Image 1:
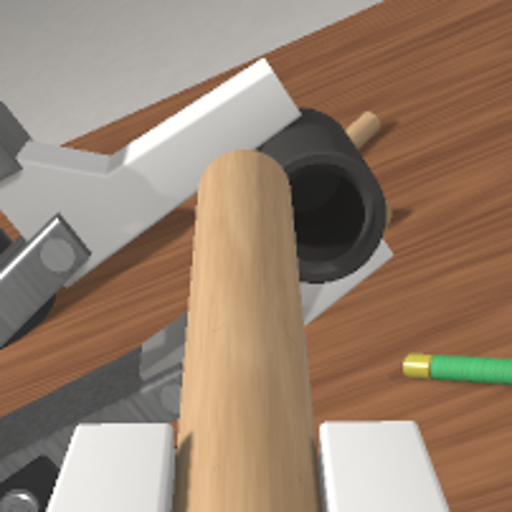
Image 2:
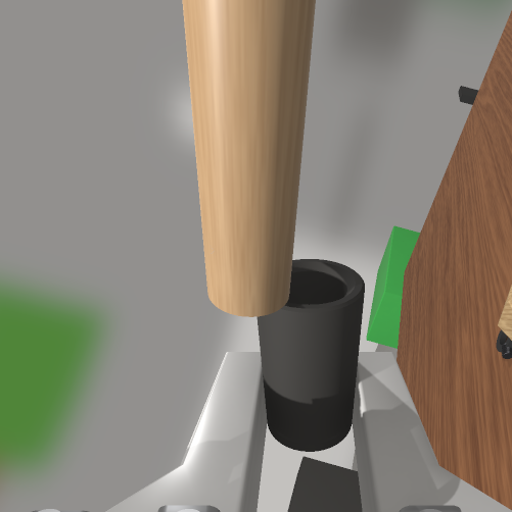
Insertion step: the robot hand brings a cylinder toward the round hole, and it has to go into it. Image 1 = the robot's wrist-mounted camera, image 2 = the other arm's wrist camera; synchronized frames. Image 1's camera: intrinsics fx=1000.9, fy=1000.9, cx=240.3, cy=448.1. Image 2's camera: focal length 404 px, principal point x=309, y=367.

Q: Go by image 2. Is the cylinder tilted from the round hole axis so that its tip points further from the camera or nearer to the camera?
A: further
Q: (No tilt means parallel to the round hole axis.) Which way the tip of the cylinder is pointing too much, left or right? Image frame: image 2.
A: It points too much to the left.
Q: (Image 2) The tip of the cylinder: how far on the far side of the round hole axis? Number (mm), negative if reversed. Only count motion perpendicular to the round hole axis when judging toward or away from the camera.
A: -4.7
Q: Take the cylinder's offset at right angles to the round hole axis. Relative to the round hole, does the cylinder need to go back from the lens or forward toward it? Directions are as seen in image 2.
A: Back from the lens, 4.7 mm.
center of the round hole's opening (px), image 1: x=319, y=220
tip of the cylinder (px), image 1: x=244, y=194
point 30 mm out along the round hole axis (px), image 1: x=352, y=307
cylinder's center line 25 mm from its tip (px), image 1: x=245, y=298
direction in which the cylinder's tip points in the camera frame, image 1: [0.00, -0.60, 0.80]
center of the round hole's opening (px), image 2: x=309, y=281
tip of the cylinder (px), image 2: x=249, y=291
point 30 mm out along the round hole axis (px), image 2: x=309, y=5
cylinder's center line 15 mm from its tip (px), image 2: x=249, y=175
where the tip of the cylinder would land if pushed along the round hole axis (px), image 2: x=250, y=299
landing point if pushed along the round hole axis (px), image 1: x=243, y=191
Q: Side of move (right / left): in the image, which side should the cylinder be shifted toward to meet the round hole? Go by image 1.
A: Right
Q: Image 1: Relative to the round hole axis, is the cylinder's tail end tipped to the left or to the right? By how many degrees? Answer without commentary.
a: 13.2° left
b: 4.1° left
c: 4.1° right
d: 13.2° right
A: b
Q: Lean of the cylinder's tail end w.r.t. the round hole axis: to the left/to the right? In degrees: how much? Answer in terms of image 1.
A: 4.1° left
